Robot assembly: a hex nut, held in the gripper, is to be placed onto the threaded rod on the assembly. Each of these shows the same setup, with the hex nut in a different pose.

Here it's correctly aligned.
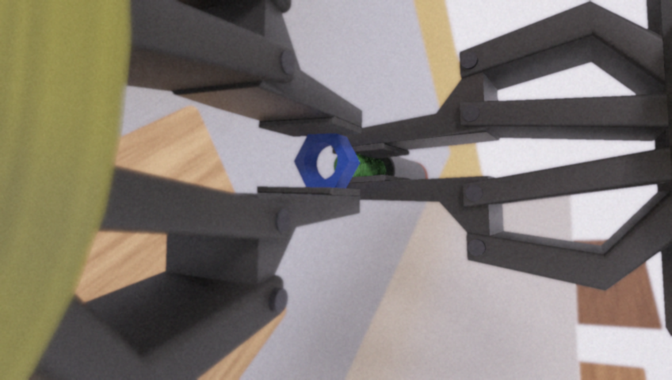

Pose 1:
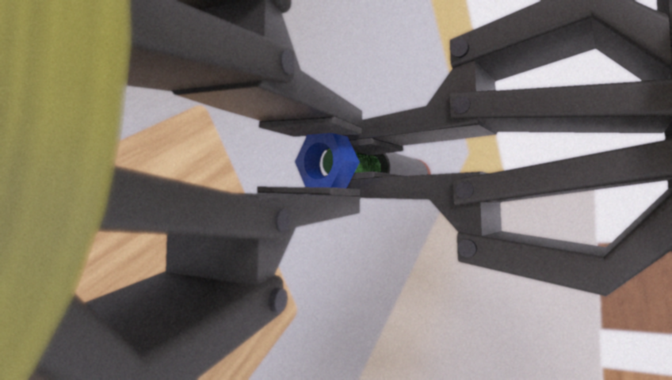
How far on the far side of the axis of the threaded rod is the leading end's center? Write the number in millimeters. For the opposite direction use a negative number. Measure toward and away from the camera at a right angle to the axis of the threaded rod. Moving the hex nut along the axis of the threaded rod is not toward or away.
-2
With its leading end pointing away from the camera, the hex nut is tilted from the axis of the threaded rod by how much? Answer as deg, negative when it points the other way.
-7.2
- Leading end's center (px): [334, 163]
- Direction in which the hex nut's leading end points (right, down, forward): [0.58, 0.03, 0.81]

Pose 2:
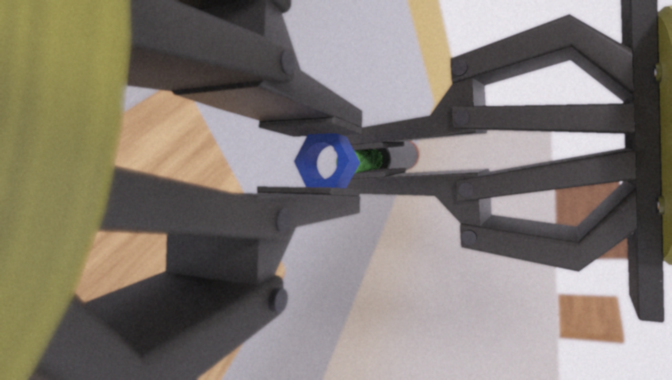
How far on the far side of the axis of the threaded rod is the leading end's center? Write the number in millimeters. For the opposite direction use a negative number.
-4
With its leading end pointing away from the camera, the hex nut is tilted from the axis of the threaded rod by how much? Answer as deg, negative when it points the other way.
-1.3
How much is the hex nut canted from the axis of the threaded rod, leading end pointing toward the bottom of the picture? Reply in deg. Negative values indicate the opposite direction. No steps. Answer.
7.6
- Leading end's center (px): [332, 163]
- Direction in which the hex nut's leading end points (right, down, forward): [0.43, 0.02, 0.90]

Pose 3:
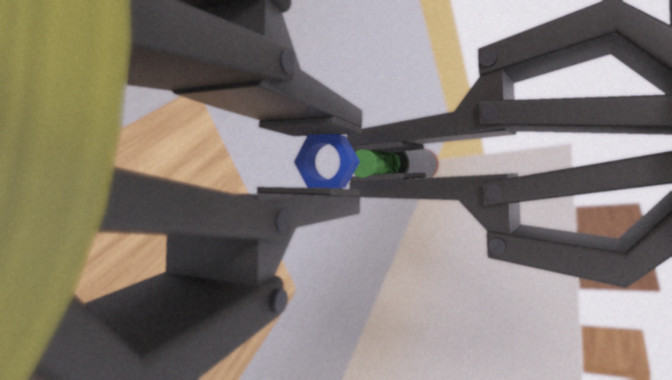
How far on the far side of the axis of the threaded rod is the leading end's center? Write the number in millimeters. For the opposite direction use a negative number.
5
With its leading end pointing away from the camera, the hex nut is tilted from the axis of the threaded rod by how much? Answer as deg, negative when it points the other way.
5.6
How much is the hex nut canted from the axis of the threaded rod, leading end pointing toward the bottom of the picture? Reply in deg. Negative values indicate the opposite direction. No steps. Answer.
0.0
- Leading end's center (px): [331, 161]
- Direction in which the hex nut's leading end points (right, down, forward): [0.34, -0.05, 0.94]

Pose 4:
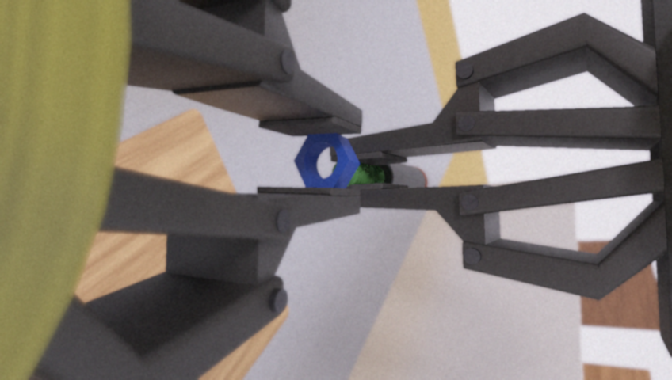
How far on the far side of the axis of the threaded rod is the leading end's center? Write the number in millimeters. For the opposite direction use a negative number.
-1
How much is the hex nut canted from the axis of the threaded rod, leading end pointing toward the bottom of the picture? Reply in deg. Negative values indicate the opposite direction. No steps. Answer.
3.1
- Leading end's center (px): [332, 164]
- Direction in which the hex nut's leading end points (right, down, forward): [0.44, 0.08, 0.90]

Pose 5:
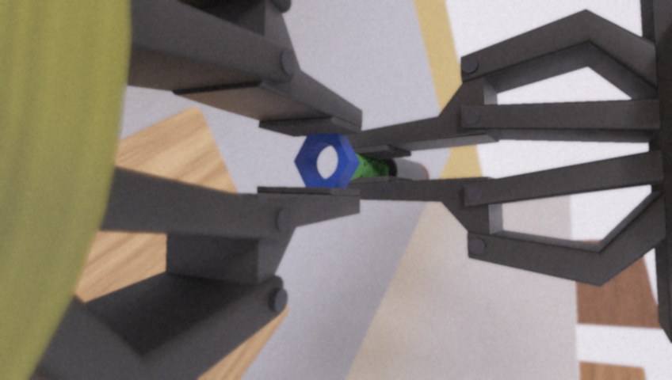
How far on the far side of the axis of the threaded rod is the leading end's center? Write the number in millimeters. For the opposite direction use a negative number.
0
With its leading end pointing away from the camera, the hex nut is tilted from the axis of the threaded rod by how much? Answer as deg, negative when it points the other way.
0.0
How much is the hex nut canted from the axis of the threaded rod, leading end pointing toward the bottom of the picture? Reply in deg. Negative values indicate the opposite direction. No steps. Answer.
0.3
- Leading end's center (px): [332, 163]
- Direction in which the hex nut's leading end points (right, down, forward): [0.43, 0.03, 0.90]

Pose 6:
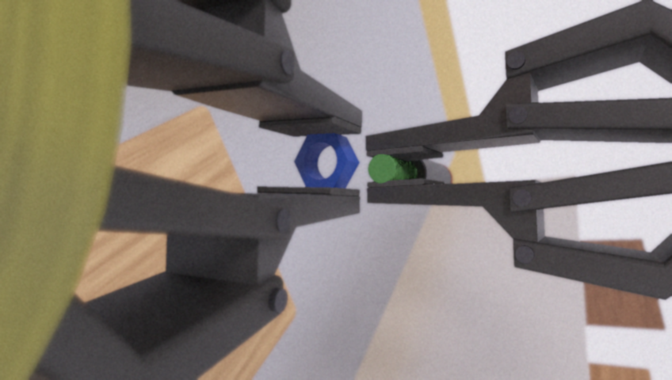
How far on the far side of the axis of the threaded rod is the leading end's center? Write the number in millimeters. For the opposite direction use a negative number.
12
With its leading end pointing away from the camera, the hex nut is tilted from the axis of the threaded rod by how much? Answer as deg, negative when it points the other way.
-2.6
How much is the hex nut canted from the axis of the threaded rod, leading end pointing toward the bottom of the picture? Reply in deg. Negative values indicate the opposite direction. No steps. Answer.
-0.5
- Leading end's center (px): [333, 163]
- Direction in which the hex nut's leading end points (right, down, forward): [0.48, 0.02, 0.88]

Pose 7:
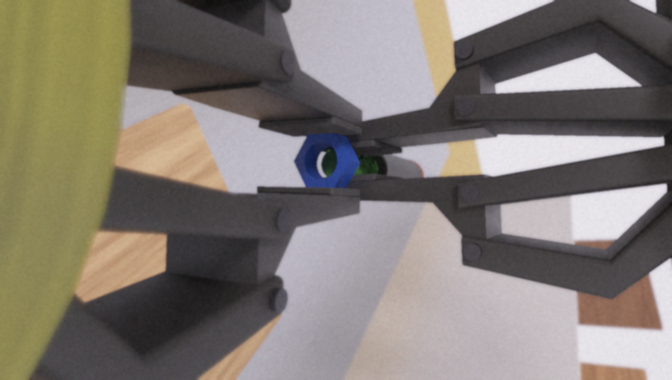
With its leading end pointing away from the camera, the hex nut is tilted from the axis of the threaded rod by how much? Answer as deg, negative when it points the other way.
-0.3
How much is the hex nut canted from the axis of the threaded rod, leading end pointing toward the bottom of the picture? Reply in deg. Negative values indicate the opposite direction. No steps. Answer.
0.3
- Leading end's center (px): [332, 163]
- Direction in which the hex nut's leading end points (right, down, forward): [0.44, 0.03, 0.90]
